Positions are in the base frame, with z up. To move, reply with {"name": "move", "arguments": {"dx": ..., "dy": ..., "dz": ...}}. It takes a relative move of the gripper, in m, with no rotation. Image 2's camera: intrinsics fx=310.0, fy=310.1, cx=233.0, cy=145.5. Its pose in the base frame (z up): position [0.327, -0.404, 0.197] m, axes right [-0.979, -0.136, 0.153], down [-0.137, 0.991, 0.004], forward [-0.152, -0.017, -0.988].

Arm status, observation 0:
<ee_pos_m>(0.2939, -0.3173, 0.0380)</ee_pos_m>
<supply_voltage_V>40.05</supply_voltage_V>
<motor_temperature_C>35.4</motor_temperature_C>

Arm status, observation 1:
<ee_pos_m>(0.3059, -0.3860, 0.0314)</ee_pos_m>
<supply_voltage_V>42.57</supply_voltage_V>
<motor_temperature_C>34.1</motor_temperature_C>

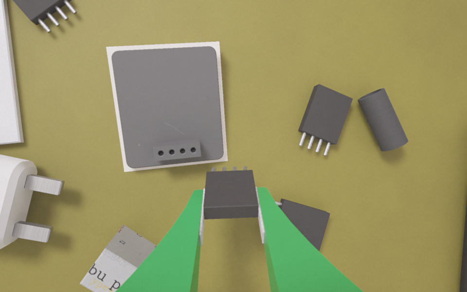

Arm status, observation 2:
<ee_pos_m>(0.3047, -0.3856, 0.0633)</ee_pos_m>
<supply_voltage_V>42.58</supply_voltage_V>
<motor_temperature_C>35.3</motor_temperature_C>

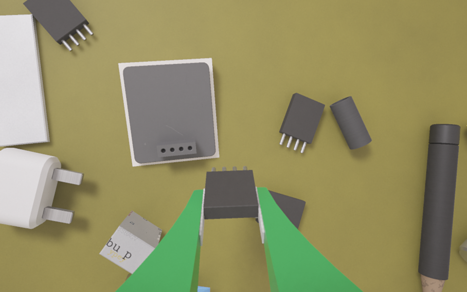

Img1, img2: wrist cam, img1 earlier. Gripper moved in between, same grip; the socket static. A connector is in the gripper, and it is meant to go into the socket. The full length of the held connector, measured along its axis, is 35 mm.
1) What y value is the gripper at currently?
-0.3856

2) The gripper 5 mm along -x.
{"name": "move", "arguments": {"dx": -0.0050, "dy": 0.0000, "dz": 0.0000}}

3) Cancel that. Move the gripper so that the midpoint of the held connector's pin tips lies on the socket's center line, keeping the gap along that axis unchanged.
{"name": "move", "arguments": {"dx": 0.0256, "dy": 0.0013, "dz": 0.0009}}
